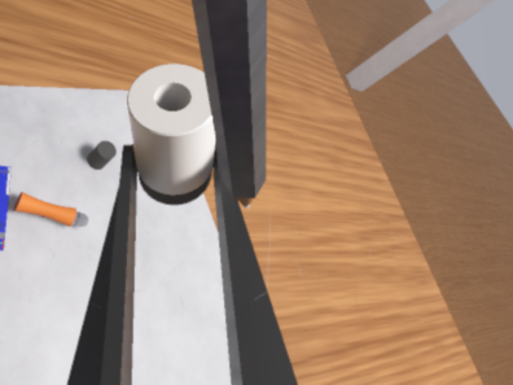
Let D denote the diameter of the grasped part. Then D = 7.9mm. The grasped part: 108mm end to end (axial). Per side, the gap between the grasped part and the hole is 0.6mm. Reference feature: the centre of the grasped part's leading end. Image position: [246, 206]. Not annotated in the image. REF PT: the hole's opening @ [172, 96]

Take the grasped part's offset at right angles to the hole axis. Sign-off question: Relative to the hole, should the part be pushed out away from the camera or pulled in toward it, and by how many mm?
Out away from the camera, 27.2 mm

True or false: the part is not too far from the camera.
True

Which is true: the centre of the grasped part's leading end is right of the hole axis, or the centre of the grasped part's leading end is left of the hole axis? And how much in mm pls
right, 17.9 mm

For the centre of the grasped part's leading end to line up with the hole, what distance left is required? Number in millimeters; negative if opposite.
17.9

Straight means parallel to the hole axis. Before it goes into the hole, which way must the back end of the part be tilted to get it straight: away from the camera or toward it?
The back end must be tilted 4° away from the camera.

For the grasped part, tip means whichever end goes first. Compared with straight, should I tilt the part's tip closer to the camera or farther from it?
Closer to the camera.

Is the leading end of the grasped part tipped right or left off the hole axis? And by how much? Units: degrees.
right, 8°

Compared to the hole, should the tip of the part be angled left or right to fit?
Left.
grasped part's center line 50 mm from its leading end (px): [232, 41]
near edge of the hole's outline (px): [170, 111]
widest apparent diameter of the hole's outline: 37 px
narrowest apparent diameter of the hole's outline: 29 px

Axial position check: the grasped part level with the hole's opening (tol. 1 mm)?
yes
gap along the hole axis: 0.2 mm
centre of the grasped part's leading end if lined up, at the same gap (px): [172, 96]
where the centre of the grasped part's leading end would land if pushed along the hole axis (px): [246, 206]
